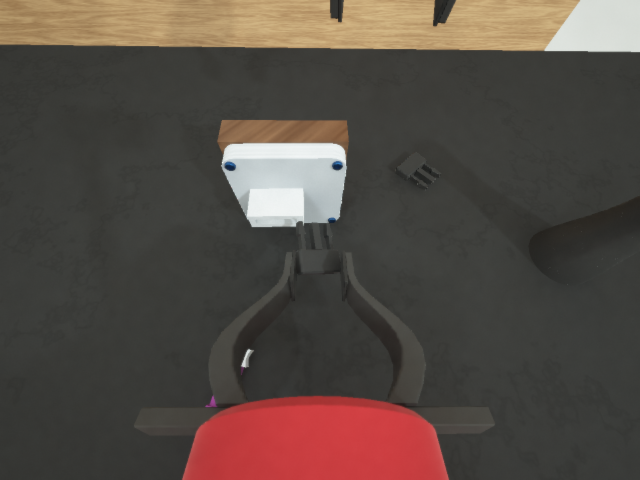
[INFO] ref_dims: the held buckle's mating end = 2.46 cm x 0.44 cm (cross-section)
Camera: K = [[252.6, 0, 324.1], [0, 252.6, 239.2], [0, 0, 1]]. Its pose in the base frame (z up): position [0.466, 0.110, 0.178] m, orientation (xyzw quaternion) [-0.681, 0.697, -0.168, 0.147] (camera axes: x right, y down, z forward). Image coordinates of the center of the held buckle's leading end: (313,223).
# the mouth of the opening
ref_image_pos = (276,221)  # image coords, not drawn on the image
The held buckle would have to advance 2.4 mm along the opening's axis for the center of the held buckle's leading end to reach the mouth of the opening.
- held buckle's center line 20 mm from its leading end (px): (317,254)
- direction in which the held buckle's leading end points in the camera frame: [-0.15, -0.95, 0.27]
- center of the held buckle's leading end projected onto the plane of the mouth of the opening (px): (313,220)
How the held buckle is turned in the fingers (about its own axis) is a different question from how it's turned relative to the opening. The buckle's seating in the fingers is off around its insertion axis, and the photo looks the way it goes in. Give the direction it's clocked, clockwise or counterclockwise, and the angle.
clockwise, 32°
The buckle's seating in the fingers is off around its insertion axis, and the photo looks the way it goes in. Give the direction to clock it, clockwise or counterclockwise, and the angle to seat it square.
counterclockwise, 32°
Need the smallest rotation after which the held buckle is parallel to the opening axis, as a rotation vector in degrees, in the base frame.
[0, 10, -7]
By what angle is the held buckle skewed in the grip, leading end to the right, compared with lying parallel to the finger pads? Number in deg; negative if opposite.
-9
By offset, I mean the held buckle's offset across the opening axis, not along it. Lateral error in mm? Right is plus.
23 mm
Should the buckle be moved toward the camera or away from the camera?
away from the camera
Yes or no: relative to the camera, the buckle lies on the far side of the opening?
No
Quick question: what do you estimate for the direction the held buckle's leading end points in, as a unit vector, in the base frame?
[0.98, 0.12, 0.17]
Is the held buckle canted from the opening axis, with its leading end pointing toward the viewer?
yes
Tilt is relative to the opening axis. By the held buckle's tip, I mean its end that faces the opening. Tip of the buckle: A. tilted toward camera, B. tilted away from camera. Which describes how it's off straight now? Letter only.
A
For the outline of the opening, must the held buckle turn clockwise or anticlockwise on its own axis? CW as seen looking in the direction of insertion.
anticlockwise
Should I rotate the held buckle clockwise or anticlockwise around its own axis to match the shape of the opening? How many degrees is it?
31° anticlockwise
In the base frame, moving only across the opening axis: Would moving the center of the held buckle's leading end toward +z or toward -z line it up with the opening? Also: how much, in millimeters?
1 mm -z
